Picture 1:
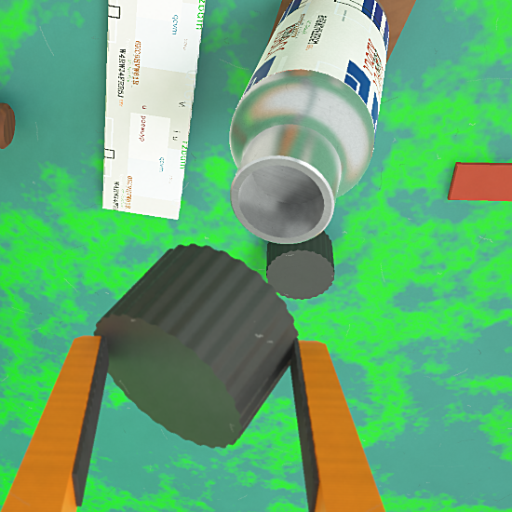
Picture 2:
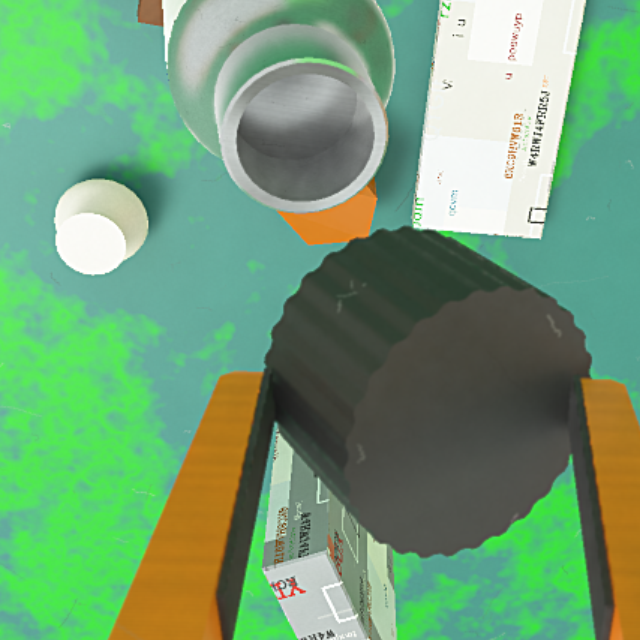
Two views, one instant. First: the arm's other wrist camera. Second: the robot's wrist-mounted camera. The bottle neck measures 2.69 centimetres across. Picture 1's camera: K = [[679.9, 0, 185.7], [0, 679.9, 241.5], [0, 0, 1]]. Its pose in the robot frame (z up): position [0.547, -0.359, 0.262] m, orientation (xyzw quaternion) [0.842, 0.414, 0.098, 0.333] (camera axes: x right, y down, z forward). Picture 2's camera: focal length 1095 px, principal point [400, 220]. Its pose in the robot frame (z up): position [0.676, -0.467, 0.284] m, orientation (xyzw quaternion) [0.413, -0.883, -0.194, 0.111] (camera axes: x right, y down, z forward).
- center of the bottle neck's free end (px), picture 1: [280, 202]
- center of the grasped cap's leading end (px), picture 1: [224, 310]
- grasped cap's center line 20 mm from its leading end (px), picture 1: [164, 382]
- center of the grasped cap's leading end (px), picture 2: [384, 350]
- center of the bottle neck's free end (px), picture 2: [306, 139]
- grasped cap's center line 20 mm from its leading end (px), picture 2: [475, 425]
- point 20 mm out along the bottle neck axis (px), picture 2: [324, 195]
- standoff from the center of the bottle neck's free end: 50 mm
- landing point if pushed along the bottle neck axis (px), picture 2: [325, 177]
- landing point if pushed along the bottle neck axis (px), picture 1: [271, 178]

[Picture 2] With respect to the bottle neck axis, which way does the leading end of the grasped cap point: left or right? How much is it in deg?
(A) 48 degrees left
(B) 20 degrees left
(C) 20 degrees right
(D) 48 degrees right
B

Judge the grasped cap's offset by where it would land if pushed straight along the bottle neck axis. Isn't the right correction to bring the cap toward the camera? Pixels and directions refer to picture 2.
Yes

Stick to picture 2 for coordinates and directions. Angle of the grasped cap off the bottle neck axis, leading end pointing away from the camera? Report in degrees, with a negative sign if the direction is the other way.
2

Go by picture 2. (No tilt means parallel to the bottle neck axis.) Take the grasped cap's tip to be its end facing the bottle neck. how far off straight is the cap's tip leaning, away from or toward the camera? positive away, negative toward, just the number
+2°
